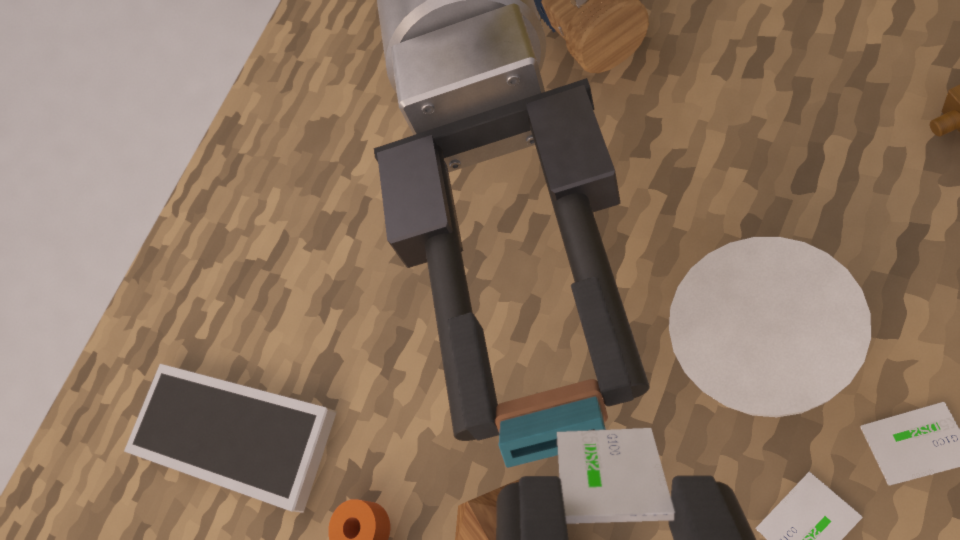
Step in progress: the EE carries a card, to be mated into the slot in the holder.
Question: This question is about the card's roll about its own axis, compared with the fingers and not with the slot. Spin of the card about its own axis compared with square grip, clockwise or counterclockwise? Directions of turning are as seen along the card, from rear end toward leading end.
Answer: counterclockwise
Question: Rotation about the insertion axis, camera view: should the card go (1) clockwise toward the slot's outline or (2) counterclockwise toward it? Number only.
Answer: 2
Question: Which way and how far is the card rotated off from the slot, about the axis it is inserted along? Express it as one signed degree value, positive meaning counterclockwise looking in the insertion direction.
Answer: -12°
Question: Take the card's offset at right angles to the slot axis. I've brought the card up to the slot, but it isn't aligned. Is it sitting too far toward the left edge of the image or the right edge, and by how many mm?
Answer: The right edge, 14 mm
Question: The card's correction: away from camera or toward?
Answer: Away from the camera.
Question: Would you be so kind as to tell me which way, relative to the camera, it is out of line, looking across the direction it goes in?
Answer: Toward the camera
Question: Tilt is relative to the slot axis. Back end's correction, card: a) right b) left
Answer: a
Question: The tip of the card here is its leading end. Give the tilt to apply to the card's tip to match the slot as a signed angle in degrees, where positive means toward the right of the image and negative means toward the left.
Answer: -2°
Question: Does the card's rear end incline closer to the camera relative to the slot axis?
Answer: no
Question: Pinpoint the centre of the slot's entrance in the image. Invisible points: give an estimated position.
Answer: (553, 443)
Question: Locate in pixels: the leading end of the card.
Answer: (603, 433)
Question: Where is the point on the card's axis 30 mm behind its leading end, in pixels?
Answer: (616, 512)
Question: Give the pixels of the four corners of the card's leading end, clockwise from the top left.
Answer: (556, 431), (651, 427), (651, 434), (557, 438)
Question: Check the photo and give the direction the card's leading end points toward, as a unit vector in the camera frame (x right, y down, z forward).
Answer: [0.07, -0.36, 0.93]
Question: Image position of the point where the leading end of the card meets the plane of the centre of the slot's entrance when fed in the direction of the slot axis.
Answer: (599, 412)
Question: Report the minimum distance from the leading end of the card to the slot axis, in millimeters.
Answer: 16 mm
